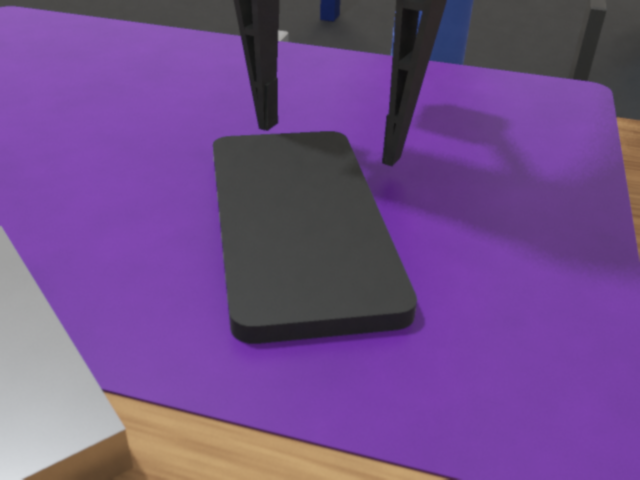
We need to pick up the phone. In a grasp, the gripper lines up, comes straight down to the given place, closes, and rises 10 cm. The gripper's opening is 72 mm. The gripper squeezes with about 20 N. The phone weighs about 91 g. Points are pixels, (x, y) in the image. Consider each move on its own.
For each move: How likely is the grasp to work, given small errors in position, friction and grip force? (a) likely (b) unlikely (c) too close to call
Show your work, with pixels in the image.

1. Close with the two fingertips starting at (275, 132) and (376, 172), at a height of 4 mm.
Way in: clear.
The fingers overlap it by 5 mm from their tips.
They meet a corner or a slope.
That's too steep for friction to hold.
Answer: b

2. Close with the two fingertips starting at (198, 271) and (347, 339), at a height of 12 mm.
Way in: clear.
Between the pads: nothing. They close 2 mm short of it.
Answer: b
